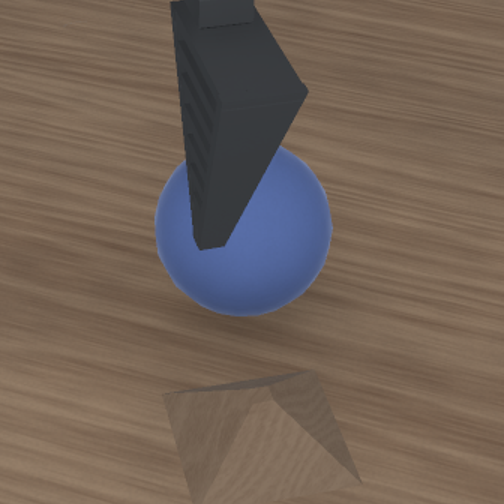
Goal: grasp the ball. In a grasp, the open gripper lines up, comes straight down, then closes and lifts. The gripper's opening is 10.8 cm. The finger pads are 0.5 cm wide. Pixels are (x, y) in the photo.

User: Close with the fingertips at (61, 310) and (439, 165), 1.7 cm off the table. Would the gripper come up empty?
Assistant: No.
